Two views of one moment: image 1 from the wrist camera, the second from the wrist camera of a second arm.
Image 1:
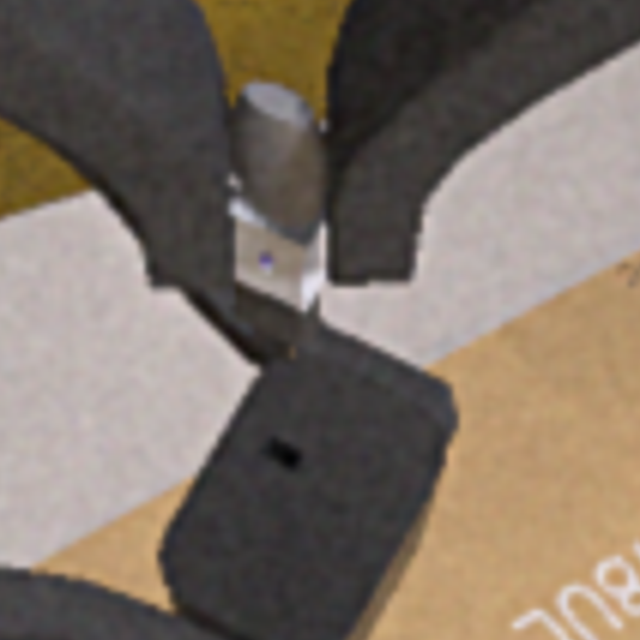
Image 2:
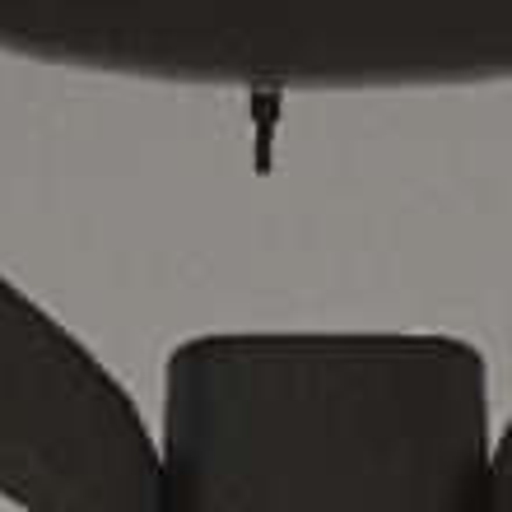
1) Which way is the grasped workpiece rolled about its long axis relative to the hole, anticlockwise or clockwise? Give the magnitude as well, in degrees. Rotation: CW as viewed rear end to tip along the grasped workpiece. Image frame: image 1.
Can't tell exactly from this view: somewhere between 22° clockwise and 18° anticlockwise. A closer look or another angle would help.

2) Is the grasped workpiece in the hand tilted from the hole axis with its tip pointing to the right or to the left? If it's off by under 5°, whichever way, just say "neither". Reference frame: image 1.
neither

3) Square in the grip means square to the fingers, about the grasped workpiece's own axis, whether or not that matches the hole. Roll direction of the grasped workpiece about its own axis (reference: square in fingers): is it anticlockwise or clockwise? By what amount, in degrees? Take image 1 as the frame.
Unclear from this view: probably between 34° clockwise and 6° anticlockwise. I'd look again from closer, or from another side.

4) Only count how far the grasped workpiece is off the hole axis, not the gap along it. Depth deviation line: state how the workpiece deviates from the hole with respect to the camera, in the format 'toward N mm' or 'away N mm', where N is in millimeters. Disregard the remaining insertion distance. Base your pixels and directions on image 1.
away 3.6 mm
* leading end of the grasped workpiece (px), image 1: (276, 349)
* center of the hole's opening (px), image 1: (282, 452)
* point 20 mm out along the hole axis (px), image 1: (281, 402)
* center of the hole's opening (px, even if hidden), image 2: (288, 370)
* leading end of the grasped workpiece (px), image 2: (263, 165)
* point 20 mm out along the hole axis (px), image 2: (290, 220)
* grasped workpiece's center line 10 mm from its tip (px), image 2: (265, 101)
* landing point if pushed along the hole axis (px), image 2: (258, 359)
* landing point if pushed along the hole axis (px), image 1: (278, 421)
